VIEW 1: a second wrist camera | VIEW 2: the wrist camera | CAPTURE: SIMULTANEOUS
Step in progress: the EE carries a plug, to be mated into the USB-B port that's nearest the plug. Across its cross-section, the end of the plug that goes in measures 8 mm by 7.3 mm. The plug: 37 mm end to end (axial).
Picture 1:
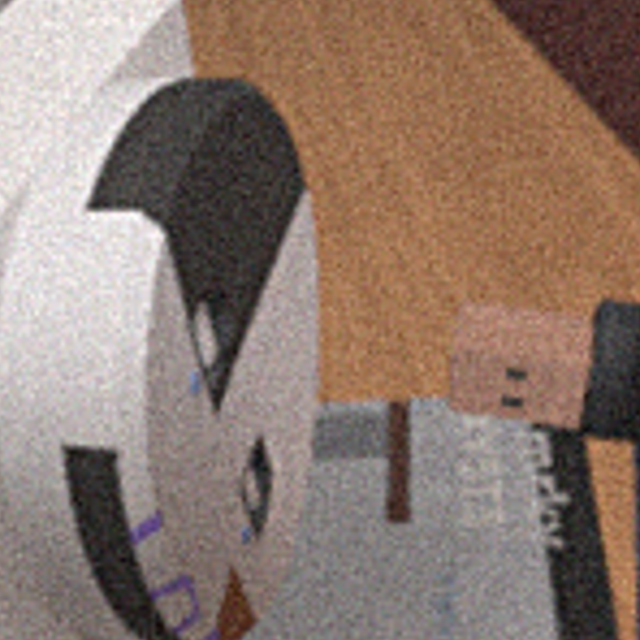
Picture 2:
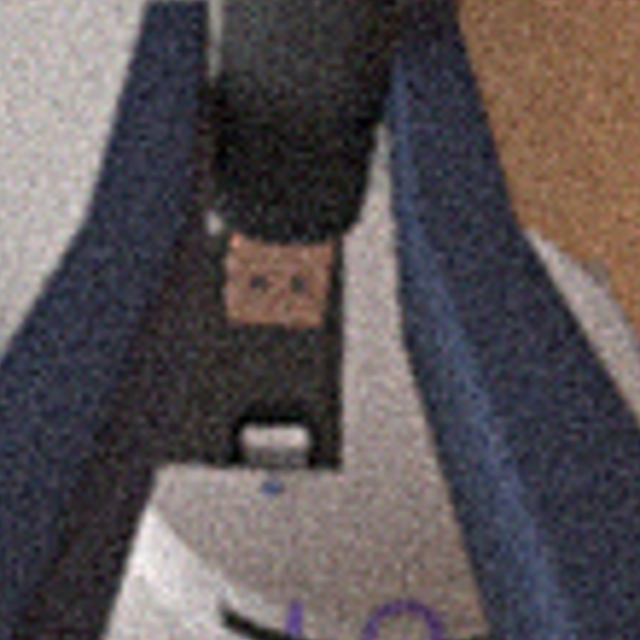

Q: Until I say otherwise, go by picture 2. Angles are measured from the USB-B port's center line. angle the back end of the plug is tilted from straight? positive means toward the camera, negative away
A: +2°
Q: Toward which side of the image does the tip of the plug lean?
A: Left
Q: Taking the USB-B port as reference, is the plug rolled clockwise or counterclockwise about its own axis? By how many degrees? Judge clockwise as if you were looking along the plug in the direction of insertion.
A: Counterclockwise, 2°
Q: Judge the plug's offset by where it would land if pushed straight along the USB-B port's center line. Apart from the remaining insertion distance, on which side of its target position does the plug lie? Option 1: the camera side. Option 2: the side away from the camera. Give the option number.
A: 1
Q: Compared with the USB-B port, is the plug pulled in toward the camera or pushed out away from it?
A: Pulled in
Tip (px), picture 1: (454, 350)
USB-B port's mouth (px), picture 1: (213, 332)
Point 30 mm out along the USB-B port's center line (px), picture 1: (532, 345)
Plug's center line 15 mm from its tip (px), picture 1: (620, 372)
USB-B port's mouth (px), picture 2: (275, 433)
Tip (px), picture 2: (272, 292)
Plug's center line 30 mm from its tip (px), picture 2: (309, 30)
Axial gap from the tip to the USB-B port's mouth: 23.1 mm
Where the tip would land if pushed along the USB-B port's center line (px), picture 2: (274, 441)
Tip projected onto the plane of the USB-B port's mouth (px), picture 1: (210, 339)
